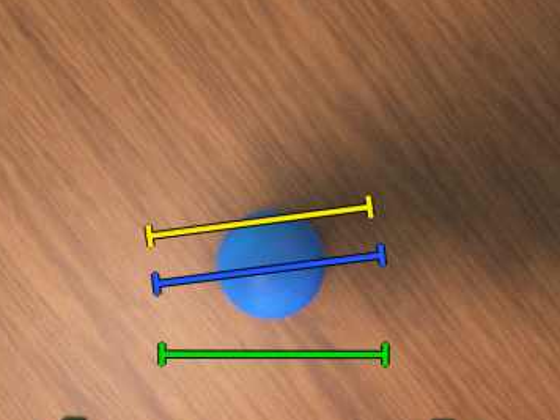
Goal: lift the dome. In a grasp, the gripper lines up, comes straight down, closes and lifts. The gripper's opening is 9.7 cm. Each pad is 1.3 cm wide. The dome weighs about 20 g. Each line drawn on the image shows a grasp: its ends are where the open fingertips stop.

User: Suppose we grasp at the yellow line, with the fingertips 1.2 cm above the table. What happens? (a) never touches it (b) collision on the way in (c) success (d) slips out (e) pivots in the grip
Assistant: d
